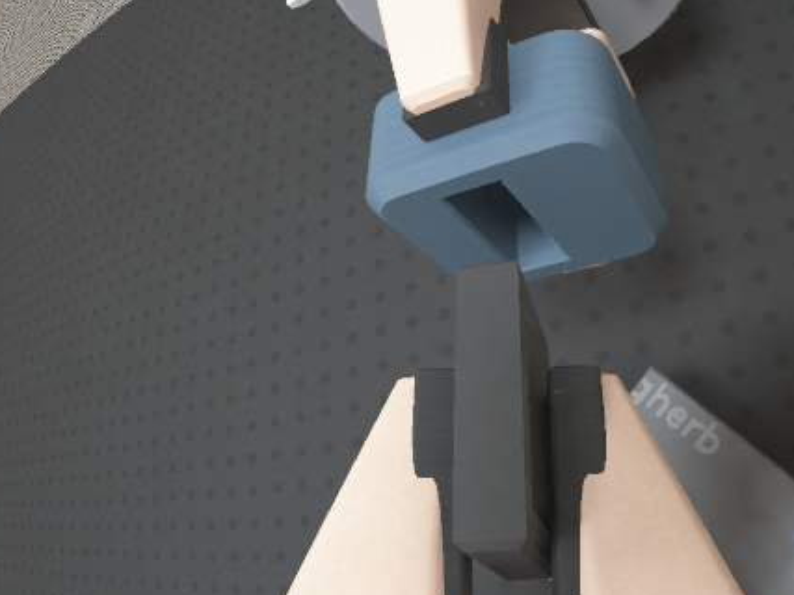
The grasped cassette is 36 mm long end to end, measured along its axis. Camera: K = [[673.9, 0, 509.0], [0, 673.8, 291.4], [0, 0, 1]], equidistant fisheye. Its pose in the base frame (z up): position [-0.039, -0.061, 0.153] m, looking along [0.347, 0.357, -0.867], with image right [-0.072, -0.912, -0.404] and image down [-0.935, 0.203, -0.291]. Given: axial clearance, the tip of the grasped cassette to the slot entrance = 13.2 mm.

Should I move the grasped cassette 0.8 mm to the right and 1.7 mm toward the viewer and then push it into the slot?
No. That move goes the wrong way. Swing the grasped cassette's rear end 7 degrees away from the viewer, pivoting on its tip. Turn it 14 degrees anticlockwise, as seen from its rear end. Shift the grasped cassette 0.8 mm to the right and 1.7 mm away from the viewer. Then push it straight in.
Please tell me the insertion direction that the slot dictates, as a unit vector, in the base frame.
[0.99, 0.00, -0.10]
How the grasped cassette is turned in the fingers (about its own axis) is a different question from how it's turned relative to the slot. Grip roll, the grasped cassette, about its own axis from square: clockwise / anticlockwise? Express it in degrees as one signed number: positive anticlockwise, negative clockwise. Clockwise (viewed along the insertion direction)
12
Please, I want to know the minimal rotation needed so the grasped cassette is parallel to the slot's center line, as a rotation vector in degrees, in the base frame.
[0, -7, -2]
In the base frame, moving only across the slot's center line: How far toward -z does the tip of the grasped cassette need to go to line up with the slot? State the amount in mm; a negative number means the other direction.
1.9
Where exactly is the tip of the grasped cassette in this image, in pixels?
[507, 307]
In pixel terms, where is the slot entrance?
[510, 231]
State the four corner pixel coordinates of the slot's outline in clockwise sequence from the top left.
[443, 200], [499, 182], [567, 259], [518, 271]
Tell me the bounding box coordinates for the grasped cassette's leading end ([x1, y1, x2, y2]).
[466, 260, 541, 345]
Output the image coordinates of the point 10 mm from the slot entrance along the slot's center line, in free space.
[512, 291]
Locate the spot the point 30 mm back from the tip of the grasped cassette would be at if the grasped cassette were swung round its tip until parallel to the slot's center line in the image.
[514, 525]
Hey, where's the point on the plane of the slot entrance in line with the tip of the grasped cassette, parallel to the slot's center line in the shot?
[504, 226]
